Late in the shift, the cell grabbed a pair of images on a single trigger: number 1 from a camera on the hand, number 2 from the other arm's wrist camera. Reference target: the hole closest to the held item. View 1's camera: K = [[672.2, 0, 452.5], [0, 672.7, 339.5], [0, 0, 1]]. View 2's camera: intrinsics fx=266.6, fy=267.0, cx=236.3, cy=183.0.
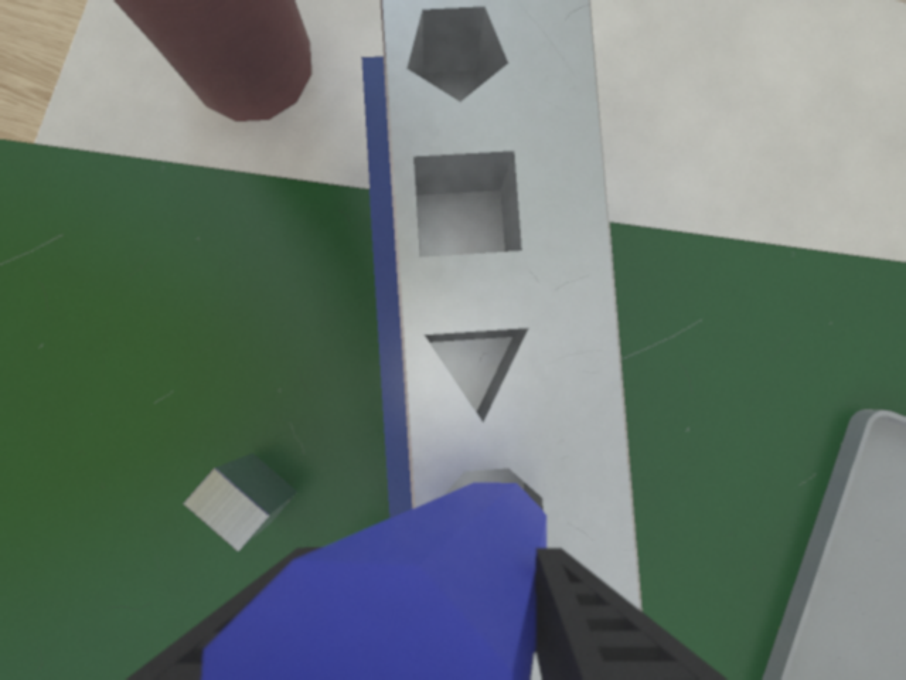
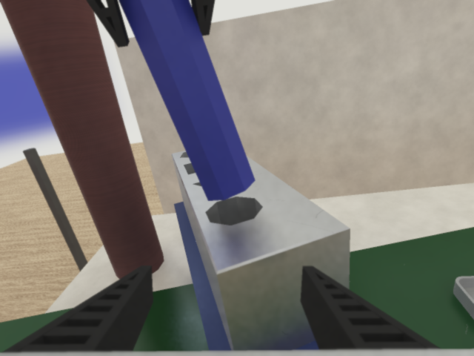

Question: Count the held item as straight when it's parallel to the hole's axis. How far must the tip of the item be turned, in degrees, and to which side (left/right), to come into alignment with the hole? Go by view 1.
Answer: 11 degrees, left

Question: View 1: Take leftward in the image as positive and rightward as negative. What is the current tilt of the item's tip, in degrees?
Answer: -11°

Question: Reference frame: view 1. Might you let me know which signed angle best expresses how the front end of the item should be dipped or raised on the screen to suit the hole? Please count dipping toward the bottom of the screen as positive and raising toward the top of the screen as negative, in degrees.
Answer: -5°

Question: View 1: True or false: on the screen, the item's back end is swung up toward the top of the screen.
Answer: True

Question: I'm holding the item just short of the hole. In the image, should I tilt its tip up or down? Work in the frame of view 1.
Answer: Up
